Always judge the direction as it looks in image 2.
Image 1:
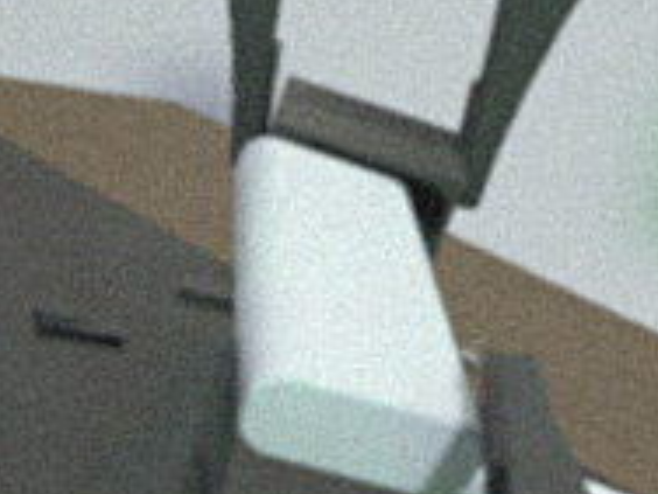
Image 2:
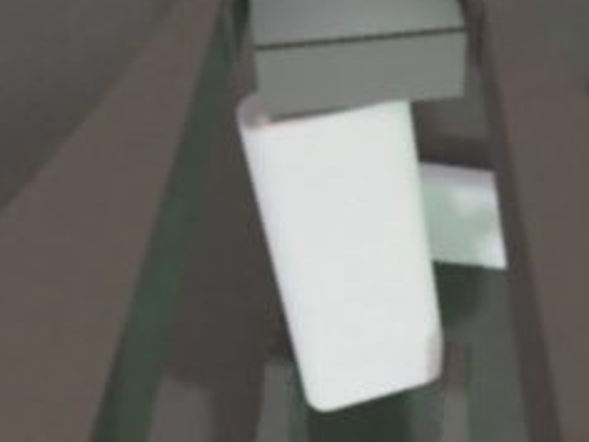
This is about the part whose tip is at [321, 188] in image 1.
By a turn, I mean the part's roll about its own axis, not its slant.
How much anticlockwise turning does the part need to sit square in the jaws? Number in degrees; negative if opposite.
-21.6

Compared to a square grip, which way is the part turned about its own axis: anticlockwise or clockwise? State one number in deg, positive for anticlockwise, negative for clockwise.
+21.6
